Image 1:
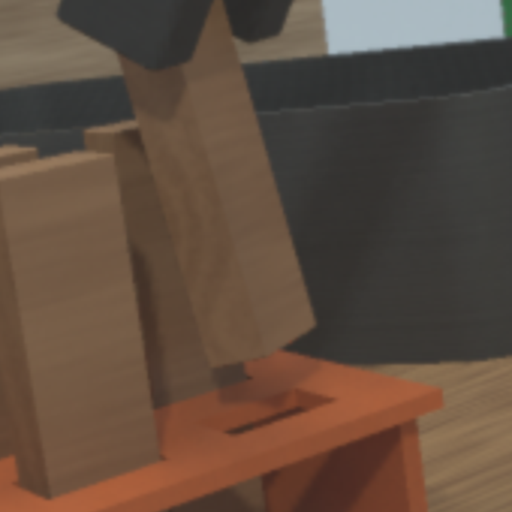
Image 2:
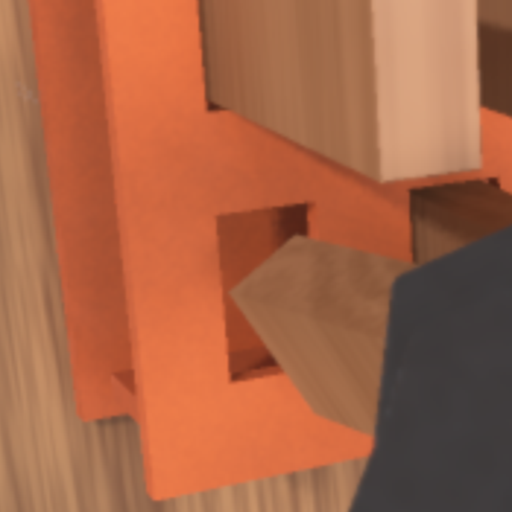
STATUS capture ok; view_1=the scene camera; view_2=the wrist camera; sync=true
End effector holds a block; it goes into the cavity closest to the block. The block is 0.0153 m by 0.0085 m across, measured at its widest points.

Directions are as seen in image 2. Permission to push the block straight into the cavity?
Not yet. Tilt the block's rear end 9° left and 4° down in the image, pivoting on its tip. Twist it 29° clockwise, as seen from its rear end. Shift the block 1 mm up in the image. Then slide it straight in.
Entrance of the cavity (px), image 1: (266, 411)
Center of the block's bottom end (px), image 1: (264, 347)
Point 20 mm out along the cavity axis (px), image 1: (245, 264)
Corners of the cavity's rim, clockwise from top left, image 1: (192, 422), (295, 388), (339, 399), (234, 436)
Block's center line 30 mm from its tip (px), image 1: (200, 126)
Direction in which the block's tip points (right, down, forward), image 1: [0.28, 0.95, 0.11]
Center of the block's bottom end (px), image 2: (304, 325)
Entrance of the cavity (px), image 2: (273, 292)
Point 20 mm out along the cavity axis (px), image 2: (353, 347)
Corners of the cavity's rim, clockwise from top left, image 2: (215, 215), (316, 201), (327, 365), (229, 383)
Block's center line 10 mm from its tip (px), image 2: (361, 343)
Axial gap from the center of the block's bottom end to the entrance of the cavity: 9 mm
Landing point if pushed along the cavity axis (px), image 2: (271, 302)
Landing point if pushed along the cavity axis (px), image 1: (273, 409)
